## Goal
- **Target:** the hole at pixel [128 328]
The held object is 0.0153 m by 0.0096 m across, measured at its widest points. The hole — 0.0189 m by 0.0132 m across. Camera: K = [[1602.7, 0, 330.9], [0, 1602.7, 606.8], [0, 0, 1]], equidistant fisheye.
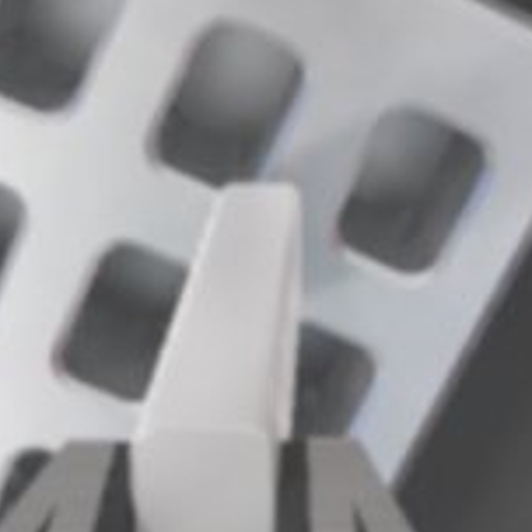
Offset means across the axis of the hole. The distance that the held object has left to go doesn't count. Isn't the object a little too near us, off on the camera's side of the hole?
Yes

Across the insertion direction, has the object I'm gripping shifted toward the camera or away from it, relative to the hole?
It has shifted toward the camera.

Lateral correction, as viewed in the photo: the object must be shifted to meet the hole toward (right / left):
Left

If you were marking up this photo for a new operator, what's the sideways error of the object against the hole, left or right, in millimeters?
Right, 12.9 mm

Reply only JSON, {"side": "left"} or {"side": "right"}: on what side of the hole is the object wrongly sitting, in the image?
{"side": "right"}

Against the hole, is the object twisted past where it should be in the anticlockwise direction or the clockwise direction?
anticlockwise

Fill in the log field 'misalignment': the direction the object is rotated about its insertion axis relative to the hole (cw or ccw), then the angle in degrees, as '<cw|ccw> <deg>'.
ccw 25

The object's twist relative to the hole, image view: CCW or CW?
CCW
